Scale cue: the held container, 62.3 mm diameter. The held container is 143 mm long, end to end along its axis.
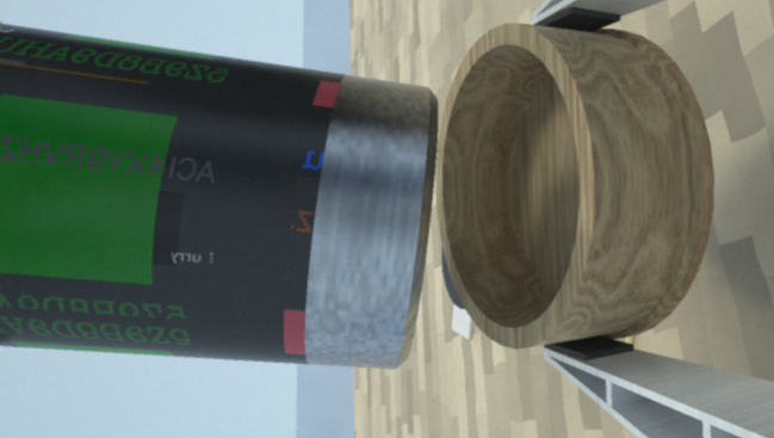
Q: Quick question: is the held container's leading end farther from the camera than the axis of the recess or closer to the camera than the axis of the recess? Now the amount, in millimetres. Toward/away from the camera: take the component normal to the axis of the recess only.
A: farther, 4.2 mm
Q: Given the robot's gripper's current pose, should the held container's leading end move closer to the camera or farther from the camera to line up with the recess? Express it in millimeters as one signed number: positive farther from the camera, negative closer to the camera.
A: -4.2
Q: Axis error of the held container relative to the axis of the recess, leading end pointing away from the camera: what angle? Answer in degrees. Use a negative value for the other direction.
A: -18
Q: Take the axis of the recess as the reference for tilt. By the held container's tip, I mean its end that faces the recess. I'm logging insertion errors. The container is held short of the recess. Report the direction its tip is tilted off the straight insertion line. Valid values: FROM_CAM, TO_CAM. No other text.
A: TO_CAM
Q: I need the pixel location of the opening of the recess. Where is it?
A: [497, 186]
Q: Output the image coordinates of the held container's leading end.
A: [420, 226]
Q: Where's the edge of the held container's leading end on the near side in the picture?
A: [430, 223]
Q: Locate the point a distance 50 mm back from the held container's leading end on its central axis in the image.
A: [182, 201]
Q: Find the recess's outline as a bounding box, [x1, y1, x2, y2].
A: [442, 45, 579, 327]
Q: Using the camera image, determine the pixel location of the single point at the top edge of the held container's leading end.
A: [434, 99]
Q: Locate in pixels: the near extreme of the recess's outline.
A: [579, 178]
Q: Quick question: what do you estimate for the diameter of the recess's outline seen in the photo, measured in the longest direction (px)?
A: 283 px
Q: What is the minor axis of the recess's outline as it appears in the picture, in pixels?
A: 136 px
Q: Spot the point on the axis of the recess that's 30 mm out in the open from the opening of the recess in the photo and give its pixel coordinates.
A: [371, 188]
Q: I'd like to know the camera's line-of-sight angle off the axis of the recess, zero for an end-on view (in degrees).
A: 62 degrees
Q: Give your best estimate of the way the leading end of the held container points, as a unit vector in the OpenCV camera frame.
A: [0.97, 0.12, 0.19]
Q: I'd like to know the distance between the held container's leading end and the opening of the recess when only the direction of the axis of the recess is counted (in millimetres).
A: 17.9 mm
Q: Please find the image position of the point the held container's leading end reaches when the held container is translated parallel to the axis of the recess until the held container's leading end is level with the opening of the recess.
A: [490, 222]
